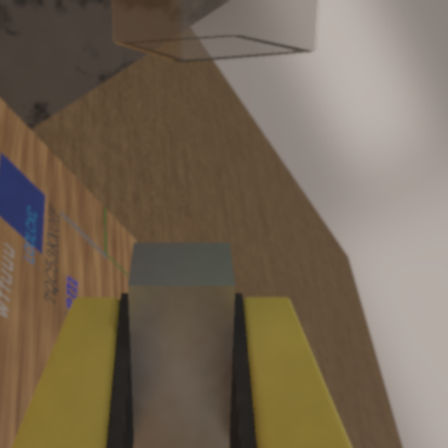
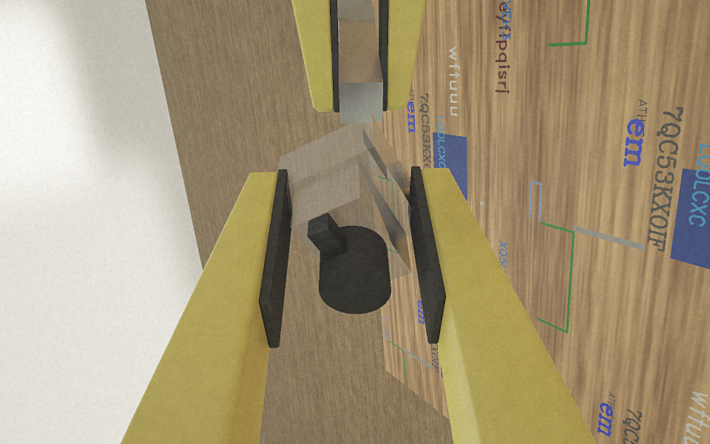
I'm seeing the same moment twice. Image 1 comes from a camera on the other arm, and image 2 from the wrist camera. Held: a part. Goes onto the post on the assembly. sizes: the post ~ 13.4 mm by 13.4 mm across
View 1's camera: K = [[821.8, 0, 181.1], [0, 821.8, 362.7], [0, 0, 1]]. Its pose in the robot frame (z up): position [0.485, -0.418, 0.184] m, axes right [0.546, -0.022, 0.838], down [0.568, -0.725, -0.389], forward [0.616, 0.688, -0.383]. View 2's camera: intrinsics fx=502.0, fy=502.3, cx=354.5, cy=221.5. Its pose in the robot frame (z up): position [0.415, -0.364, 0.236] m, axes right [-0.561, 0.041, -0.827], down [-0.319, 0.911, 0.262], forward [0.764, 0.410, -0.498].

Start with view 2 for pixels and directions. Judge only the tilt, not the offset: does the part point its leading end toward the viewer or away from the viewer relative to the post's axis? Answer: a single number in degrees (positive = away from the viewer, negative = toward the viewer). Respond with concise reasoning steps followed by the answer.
Leading end at [351, 158]
30 mm back along its center line: [353, 234]
If it were straight, that would be at [353, 228]
The difference has a component of 5.6 px away from the viewer
At about 3.36 px/mm, that's 5.6 / 3.36 = 1.7 mm
Its tail end leans asin(1.7 / 30) = 3° that way, so its leading end points toward the viewer
Answer: -3

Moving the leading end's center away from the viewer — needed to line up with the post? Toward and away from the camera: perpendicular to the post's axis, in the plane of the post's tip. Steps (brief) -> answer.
View 2: leading end at [351, 158], post at [361, 103]
View 1: leading end at [211, 47], post at [181, 262]
Let g be the gap along the axis, d the offset away from view 2's camera, and s the offset to the right in view 2
s ≈ -3.7 mm
In view 2 it looks 14.5 mm out along the axis: 0.44 g + 0.9 d + 0.02 s = 14.5
In view 1 it looks 25.5 mm out along the axis: 0.91 g + 0.42 d - 0.01 s = 25.5
Solving: g = 26.5 mm, d = 3.2 mm
Answer: no

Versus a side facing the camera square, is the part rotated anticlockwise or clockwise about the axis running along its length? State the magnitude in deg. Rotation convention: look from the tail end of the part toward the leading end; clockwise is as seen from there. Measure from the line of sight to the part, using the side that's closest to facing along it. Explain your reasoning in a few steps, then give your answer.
Across its leading end, its midline runs from [322, 171] to [381, 144]
Square to the camera, that would run from [317, 159] to [384, 157]
So it's rolled about 27° anticlockwise
Answer: anticlockwise, 27 deg

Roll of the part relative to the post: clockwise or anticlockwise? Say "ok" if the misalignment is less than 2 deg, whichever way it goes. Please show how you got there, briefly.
Across its leading end, its midline runs from [322, 171] to [381, 144]
Matched to the post, that would run from [317, 159] to [384, 157]
So it's rolled about 27° anticlockwise
Answer: anticlockwise

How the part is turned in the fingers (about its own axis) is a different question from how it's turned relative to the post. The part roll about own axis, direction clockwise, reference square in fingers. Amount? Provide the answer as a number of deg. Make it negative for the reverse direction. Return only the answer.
-27
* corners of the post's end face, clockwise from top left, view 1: [133, 242], [229, 242], [235, 285], [128, 285]
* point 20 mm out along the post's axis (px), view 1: [181, 110]
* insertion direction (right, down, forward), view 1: [0.00, 0.85, 0.53]
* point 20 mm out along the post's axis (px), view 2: [363, 135]
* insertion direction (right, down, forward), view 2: [-0.02, -0.63, 0.78]
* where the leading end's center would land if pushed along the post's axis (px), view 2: [349, 113]
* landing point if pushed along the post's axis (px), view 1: [207, 252]
